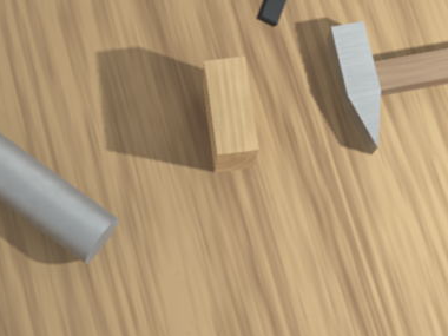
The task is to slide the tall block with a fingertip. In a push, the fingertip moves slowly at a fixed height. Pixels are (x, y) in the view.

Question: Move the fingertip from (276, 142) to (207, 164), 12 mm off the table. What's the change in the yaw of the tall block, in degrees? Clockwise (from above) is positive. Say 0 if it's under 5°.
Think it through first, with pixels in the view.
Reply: In the view, it goes mostly left.
The center of mass is at (229, 116). Projected to the push's height, it's at (228, 122).
The push's line passes below the center of mass.
Pushing left, below the center of mass, turns it clockwise.
Answer: 54
